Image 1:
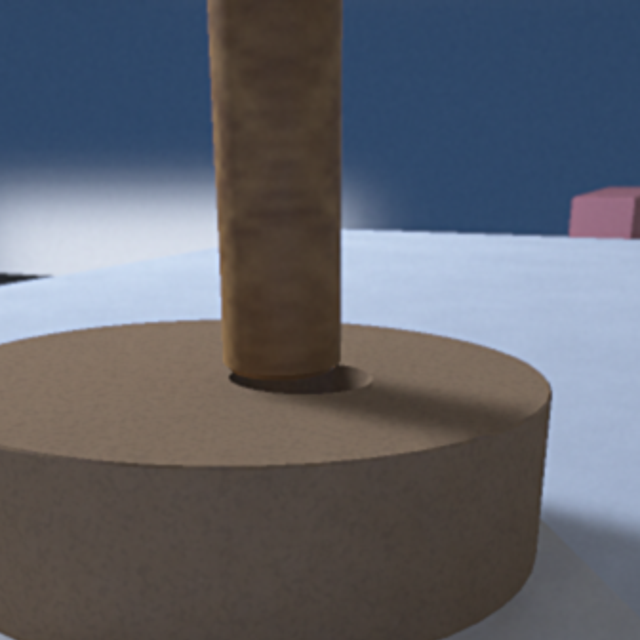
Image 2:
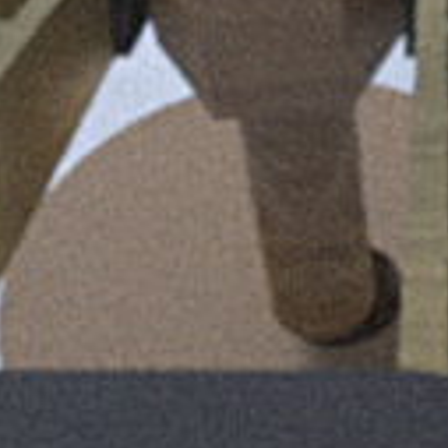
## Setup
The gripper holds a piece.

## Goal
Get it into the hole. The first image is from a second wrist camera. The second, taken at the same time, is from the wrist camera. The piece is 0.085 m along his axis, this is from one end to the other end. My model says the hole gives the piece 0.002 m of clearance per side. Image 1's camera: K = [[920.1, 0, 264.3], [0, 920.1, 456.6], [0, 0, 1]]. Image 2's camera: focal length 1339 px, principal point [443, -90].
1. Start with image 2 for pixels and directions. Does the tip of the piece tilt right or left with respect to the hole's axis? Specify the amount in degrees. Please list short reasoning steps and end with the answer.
Tip at [322, 296]
50 mm back along its center line: [288, 62]
If it were straight, that would be at [300, 49]
The difference has a component of 12.8 px left
At about 7.95 px/mm, that's 12.8 / 7.95 = 1.6 mm
Its upper end leans asin(1.6 / 50) = 2° that way, so its tip points right
So: Right, 2°
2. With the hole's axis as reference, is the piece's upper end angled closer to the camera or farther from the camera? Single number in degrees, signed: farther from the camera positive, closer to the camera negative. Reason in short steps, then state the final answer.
If it were straight, the piece would be seen about 38° from end-on
It's seen about 35° from end-on
Its upper end leans 38 - 35 = 3° closer to the camera, so its tip points farther from the camera
So: -3
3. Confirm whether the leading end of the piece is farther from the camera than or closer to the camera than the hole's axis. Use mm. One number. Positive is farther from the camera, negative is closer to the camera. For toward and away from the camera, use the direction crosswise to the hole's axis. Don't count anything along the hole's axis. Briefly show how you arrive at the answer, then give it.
Image 2: tip at [322, 296], hole at [340, 292]
Image 1: tip at [282, 366], hole at [300, 376]
Let g be the gap along the axis, d the offset away from image 2's camera, and s the offset to the right in image 2
s ≈ -2.8 mm
In image 2 it looks -0.4 mm out along the axis: 0.61 g + 0.79 d + 0.01 s = -0.4
In image 1 it looks 1.4 mm out along the axis: 0.97 g + 0.22 d + 0.04 s = 1.4
Solving: g = 2.0 mm, d = -2.0 mm
So: -2.0
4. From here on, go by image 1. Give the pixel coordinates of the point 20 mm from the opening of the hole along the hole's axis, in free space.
[302, 226]
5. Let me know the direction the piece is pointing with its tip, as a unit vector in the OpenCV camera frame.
[0.03, 0.94, 0.35]
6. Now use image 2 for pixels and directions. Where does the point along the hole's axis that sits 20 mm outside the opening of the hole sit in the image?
[334, 203]
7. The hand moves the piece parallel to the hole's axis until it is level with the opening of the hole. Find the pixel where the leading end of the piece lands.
[322, 305]
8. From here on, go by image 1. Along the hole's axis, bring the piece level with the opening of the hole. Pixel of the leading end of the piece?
[282, 380]
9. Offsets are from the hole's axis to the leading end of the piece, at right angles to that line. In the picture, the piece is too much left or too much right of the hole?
Too much left
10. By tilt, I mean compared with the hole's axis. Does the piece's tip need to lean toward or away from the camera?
It needs to lean toward the camera.
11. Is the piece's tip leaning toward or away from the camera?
It's leaning away from the camera.
